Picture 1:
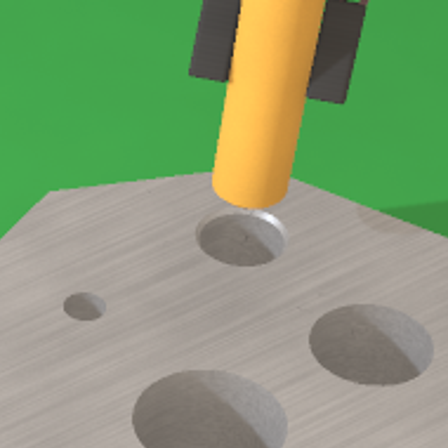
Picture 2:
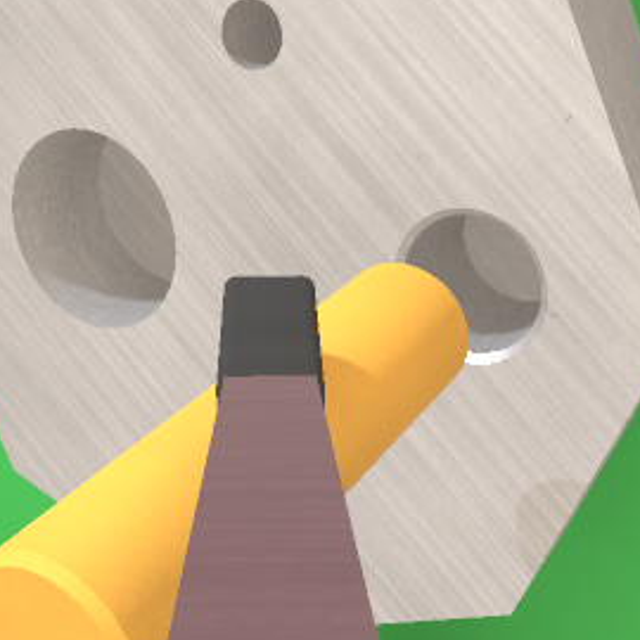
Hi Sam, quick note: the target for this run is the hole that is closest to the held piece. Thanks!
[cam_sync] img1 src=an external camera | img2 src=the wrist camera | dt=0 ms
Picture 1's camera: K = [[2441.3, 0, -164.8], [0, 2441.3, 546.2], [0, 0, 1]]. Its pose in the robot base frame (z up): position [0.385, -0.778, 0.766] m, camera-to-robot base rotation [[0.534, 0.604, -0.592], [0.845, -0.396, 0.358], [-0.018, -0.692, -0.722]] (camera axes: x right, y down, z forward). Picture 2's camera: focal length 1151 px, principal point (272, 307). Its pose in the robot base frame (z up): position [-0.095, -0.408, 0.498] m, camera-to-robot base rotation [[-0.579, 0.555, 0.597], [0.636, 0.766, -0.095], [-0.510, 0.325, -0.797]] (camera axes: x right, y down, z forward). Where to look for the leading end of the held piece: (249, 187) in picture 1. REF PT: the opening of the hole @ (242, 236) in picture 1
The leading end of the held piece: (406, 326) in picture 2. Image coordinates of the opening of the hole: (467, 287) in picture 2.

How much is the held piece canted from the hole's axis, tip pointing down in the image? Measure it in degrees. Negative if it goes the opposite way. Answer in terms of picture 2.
-2
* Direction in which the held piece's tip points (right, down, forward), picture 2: [0.51, -0.36, 0.78]
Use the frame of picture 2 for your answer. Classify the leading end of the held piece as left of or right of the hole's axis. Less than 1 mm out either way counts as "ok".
Left
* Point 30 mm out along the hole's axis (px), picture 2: (385, 355)
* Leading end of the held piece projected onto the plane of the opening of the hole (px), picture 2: (454, 286)
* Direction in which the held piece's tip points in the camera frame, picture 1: [-0.02, 0.68, 0.73]
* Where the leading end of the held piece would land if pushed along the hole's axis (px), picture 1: (242, 241)
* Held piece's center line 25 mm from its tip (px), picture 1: (262, 112)
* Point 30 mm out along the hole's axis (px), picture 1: (253, 148)
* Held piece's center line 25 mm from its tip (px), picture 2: (325, 399)
